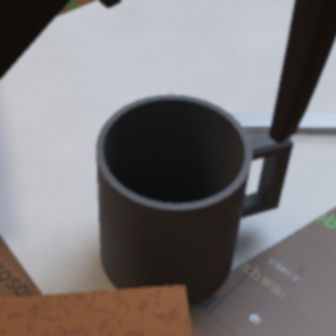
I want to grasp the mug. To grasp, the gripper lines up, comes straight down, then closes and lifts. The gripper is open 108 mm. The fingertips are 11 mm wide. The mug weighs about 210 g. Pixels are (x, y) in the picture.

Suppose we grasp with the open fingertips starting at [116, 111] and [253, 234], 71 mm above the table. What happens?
It's held firmly, and lifts cleanly.
